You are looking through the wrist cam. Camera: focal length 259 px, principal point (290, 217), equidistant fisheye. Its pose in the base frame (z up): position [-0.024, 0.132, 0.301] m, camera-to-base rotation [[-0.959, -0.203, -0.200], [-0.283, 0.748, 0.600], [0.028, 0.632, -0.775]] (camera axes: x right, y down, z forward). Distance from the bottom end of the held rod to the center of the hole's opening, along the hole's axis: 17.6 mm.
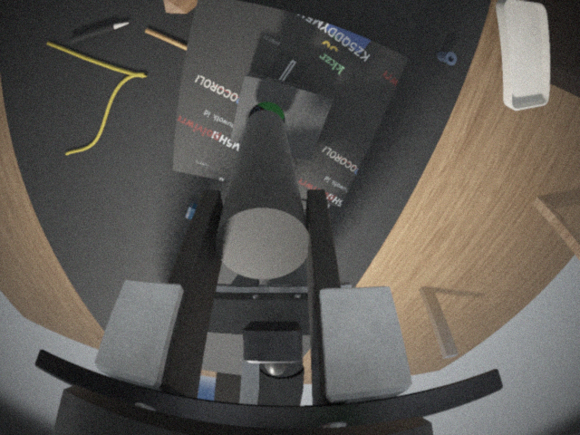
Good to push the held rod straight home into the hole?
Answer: Not yet. Tilt the held rod's rear end 2° left and 4° farther from the camera, pivoting on its tip. Move the held rod 2.1 mm closer to the camera. Then slide it straight in.
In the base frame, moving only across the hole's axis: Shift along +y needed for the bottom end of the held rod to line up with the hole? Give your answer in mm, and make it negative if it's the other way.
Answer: -2.0
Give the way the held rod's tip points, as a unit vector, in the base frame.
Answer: [0.03, 0.08, -1.00]
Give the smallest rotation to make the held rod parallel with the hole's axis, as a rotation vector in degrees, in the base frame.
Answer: [-4, 2, 0]
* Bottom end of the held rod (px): (264, 129)
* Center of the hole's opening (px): (266, 119)
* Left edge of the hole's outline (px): (248, 116)
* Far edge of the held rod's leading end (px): (261, 147)
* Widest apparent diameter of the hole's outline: 37 px
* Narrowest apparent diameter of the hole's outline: 34 px
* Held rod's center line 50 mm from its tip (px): (264, 152)
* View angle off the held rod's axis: 16°
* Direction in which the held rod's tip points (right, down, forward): [-0.08, -0.58, 0.81]
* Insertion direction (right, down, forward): [-0.03, -0.63, 0.77]
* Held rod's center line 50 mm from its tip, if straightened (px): (260, 157)
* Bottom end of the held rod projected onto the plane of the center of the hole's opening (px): (266, 122)
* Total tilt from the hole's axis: 5°
